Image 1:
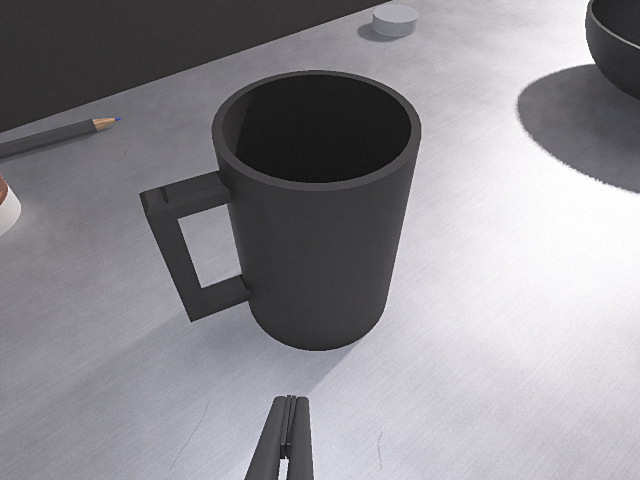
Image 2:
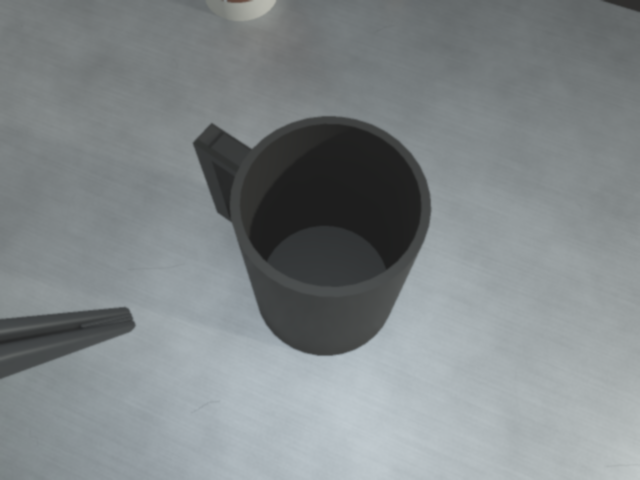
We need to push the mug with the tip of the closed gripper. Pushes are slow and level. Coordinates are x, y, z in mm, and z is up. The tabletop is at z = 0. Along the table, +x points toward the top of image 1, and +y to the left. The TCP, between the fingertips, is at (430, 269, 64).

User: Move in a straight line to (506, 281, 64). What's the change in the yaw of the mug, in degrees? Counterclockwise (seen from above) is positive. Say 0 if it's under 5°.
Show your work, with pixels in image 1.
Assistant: The push goes from (291, 401) to (268, 209).
In image 1, it goes mostly up.
The center of mass is at (303, 234). Projected to the push's height, it's at (302, 200).
The push's line passes left of the center of mass.
Pushing up, left of the center of mass, turns it clockwise.
Answer: -16

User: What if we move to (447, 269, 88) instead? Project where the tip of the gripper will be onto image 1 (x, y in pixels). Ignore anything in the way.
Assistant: (290, 302)

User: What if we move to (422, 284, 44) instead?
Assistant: (243, 453)

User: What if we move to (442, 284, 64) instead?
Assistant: (242, 360)

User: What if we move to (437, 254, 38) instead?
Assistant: (341, 409)

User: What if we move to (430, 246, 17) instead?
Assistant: (362, 452)

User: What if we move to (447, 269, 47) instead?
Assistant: (296, 368)

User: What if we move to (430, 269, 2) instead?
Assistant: (299, 463)

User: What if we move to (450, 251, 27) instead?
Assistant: (347, 385)
